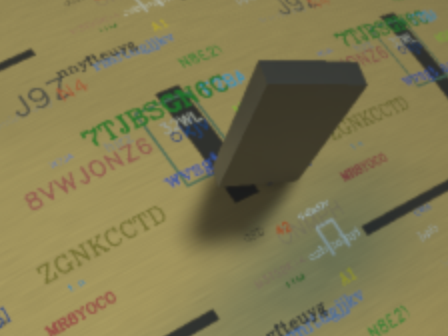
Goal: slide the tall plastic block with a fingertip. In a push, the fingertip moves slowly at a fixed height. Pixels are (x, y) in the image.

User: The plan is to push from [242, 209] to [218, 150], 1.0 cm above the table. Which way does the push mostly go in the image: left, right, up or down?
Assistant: up

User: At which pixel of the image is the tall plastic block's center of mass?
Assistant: [281, 129]

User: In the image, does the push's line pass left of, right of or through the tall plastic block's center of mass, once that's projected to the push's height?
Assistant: Left of it

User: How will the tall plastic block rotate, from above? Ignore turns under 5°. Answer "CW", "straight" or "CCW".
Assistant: CW
